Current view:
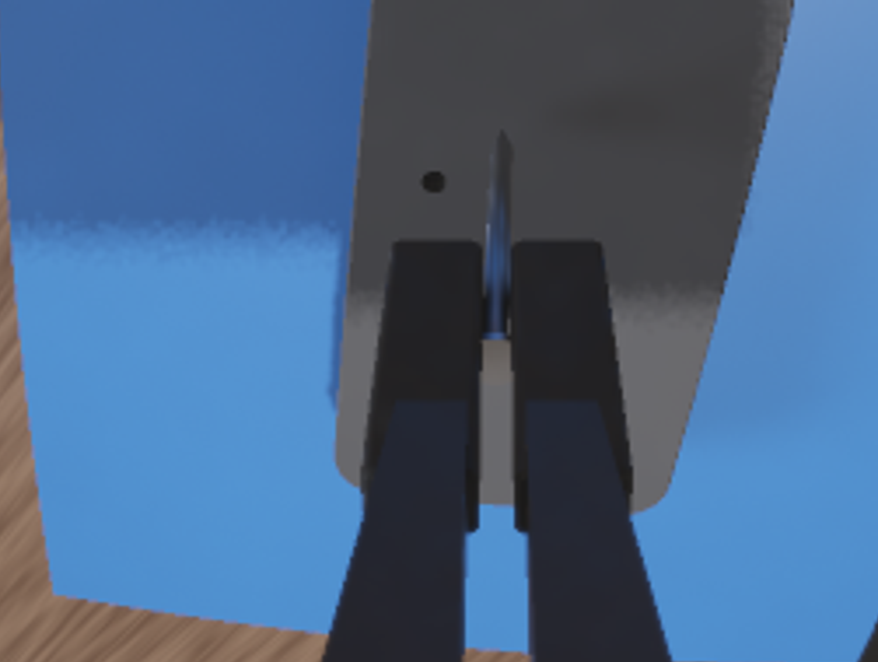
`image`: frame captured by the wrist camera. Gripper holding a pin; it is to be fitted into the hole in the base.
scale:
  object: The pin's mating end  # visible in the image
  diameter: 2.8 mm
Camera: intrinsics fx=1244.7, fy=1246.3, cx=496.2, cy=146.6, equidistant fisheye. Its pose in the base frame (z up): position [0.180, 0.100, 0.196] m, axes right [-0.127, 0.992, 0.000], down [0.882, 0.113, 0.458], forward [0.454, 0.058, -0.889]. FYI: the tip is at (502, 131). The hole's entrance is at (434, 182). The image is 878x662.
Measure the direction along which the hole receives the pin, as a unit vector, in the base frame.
[0.00, 0.00, -1.00]
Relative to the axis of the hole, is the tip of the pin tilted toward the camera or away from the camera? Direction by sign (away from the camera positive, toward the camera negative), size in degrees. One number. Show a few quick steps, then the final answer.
If it were straight, the pin would be seen about 27° from end-on
It's seen about 32° from end-on
Its back end leans 32 - 27 = 5° away from the camera, so its tip points toward the camera
=> -5
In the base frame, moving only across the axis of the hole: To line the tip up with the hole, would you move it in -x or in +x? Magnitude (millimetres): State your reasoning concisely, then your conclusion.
Move right ≈ -8.3 mm, along [-0.08, 1.00, 0.00]
Move away from the camera ≈ 9.0 mm, along [1.00, 0.08, 0.00]
x: -8.3 × -0.08 + 9.0 × 1.0 = 9.7 mm
=> 9.7 mm +x
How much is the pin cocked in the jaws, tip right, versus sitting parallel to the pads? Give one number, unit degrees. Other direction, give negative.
1
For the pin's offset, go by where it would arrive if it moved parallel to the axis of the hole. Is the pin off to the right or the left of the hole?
It's off to the right.
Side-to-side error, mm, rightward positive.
8.3 mm
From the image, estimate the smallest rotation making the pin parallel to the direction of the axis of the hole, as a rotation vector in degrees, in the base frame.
[-1, -6, 0]
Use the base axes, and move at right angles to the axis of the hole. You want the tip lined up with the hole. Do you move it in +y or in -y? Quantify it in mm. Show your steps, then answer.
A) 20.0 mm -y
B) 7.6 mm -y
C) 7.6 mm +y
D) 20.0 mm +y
Move right ≈ -8.3 mm, along [-0.08, 1.00, 0.00]
Move away from the camera ≈ 9.0 mm, along [1.00, 0.08, 0.00]
y: -8.3 × 1.0 + 9.0 × 0.08 = -7.6 mm
=> B
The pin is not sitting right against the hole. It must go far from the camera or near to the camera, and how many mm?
Far from the camera, by 9.0 mm.
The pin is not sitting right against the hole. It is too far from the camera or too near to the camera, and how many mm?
Too near to the camera, by 9.0 mm.
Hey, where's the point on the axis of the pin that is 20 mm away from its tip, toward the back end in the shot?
(499, 229)
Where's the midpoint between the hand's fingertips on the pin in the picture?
(496, 269)
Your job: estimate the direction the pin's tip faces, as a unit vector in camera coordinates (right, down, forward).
[0.02, -0.55, 0.84]
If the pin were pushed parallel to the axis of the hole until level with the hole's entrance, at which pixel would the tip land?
(502, 122)
